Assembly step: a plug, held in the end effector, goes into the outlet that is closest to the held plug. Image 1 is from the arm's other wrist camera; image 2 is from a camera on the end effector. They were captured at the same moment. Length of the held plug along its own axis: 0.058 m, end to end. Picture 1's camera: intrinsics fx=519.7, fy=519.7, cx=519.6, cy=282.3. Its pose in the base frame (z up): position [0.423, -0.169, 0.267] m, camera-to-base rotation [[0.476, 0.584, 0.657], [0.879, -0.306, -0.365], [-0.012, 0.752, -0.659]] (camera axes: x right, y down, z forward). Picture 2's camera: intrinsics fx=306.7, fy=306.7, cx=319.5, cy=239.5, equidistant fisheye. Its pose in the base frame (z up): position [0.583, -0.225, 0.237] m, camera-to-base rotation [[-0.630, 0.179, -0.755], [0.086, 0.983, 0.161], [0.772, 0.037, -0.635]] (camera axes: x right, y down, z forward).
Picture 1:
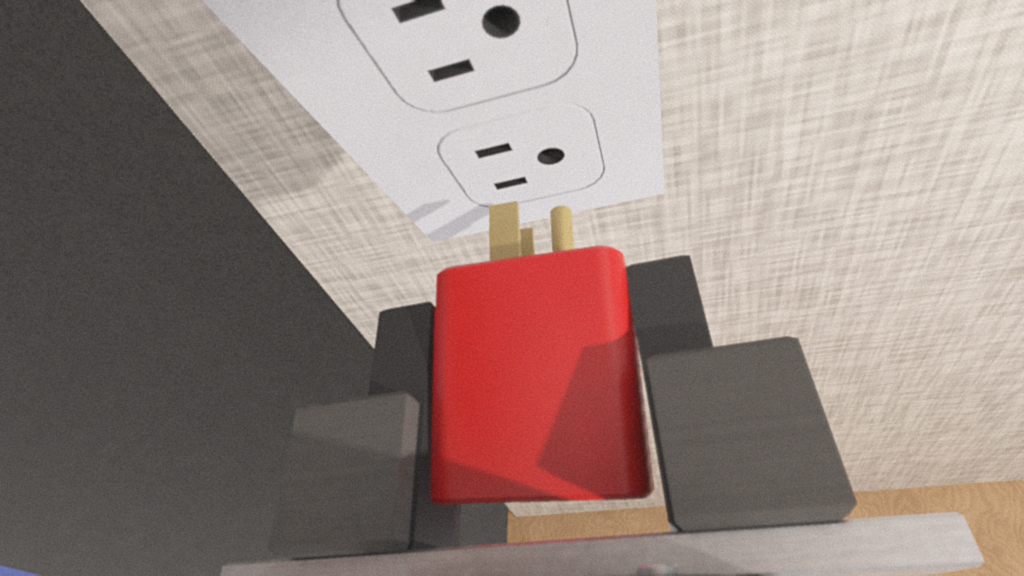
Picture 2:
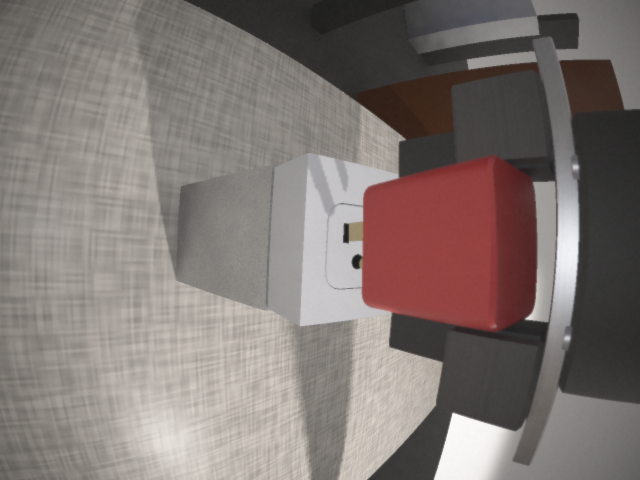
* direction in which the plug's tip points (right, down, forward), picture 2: [-0.51, 0.03, 0.86]
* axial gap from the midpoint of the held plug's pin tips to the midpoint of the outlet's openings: 9.9 mm
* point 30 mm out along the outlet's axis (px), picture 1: [536, 287]
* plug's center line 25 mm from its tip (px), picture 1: [539, 322]

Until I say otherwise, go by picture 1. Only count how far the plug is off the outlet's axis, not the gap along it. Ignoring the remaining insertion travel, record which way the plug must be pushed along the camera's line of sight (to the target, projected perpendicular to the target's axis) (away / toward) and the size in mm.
Toward, 5.4 mm

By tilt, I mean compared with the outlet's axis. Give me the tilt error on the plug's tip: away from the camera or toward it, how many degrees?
Toward the camera, 2.6°

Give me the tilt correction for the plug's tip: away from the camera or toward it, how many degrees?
Away from the camera, 2.6°
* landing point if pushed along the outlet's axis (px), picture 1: [530, 176]

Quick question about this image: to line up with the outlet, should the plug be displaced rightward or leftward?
It should be displaced leftward.

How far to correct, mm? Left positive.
1.0 mm
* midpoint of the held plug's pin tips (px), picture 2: [364, 247]
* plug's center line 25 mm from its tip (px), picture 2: [416, 246]
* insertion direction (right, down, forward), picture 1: [-0.08, -0.91, 0.40]
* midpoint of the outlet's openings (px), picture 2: [358, 247]
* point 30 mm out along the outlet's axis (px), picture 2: [416, 250]
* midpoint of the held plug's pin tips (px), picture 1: [534, 213]

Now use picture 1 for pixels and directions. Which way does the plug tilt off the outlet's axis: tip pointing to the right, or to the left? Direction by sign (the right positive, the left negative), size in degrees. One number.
2.7

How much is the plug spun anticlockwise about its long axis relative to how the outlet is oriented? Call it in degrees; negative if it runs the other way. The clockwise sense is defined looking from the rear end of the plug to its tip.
0.0
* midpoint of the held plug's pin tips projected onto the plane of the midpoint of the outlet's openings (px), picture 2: [347, 246]
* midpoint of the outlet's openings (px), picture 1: [524, 162]
